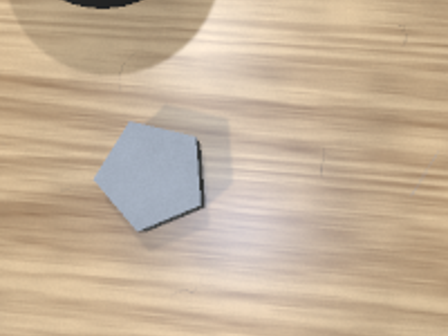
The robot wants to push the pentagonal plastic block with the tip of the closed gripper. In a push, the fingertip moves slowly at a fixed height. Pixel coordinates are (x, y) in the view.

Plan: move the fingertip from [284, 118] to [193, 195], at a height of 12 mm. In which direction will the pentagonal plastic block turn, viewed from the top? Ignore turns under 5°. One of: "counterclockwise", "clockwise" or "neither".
clockwise
